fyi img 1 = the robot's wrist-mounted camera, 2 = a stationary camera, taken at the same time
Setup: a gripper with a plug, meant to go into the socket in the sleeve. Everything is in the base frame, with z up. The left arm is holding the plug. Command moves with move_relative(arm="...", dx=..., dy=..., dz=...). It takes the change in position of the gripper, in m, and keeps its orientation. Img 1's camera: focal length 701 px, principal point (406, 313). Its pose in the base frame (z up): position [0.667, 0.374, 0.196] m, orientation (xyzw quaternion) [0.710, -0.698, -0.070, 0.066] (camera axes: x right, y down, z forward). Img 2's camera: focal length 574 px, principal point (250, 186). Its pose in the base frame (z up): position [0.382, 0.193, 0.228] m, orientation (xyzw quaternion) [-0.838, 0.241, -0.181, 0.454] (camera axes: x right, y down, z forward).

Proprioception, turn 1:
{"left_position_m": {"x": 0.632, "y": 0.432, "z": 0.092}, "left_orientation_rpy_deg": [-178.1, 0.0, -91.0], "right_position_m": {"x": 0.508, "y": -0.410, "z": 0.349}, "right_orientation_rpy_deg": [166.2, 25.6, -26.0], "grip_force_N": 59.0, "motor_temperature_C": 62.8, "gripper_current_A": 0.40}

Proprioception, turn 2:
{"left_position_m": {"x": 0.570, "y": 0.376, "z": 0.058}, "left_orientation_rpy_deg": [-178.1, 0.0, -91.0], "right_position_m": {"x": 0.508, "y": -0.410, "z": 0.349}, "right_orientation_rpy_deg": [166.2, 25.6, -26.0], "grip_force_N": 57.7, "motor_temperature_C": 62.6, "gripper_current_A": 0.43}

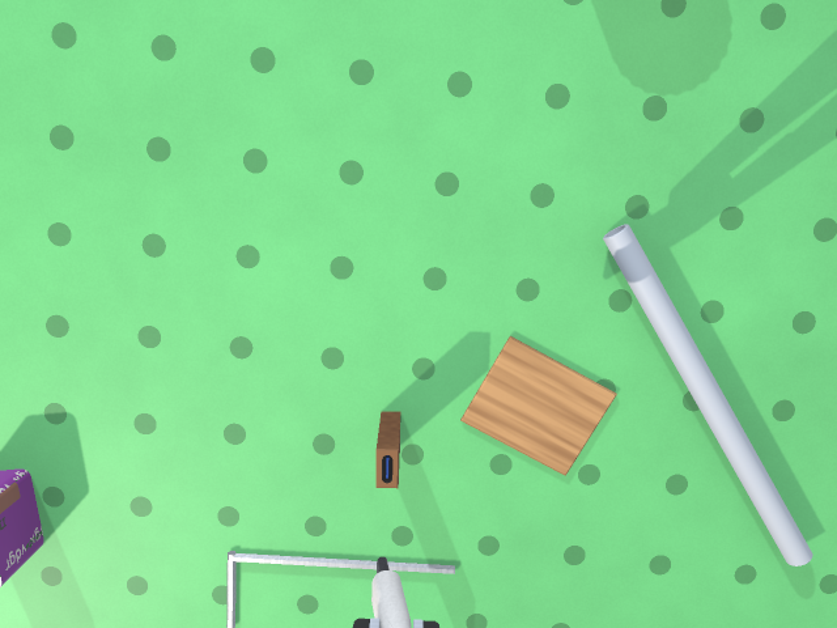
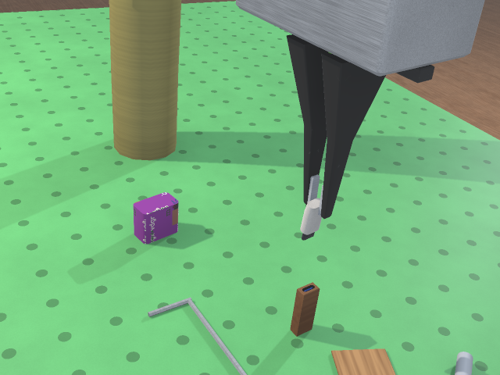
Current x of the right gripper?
0.508 m

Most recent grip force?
57.7 N

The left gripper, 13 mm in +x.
move_relative(arm="left", dx=0.013, dy=0.000, dz=0.000)

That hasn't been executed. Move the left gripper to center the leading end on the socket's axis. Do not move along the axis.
move_relative(arm="left", dx=0.008, dy=0.000, dz=0.000)
